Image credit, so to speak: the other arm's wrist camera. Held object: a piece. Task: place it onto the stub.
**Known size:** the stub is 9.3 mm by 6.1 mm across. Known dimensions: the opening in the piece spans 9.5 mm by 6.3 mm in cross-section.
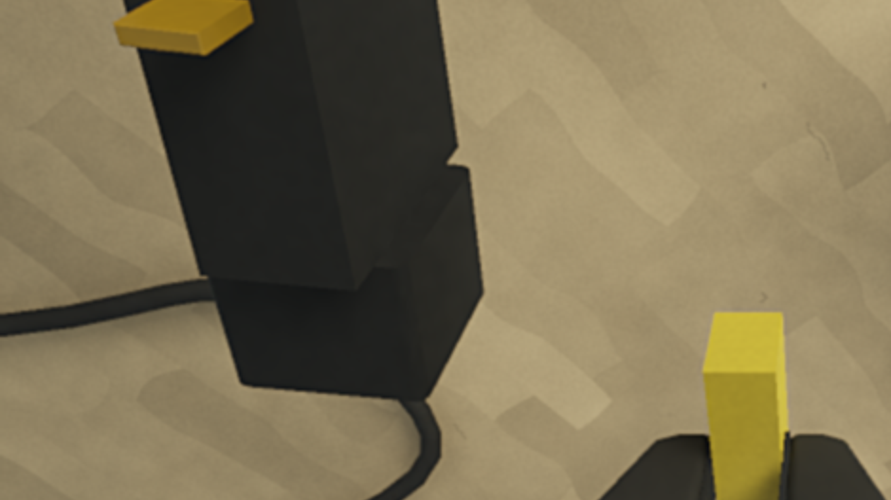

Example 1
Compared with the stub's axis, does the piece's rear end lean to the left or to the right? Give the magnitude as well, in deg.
Right, 7°
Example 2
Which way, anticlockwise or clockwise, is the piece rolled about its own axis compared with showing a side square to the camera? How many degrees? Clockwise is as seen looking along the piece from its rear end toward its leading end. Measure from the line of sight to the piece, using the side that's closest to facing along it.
Clockwise, 25°
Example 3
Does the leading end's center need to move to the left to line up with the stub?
No
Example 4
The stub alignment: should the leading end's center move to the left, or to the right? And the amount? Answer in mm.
Right, 30.3 mm
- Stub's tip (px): (744, 341)
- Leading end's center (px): (371, 335)
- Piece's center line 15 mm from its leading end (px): (338, 171)
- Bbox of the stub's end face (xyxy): [702, 312, 782, 371]
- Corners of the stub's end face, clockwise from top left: (714, 312), (782, 312), (776, 371), (702, 371)
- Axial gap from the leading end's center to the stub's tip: 1.0 mm
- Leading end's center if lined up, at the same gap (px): (743, 331)
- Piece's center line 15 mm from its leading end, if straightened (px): (314, 169)
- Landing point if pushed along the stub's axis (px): (375, 345)
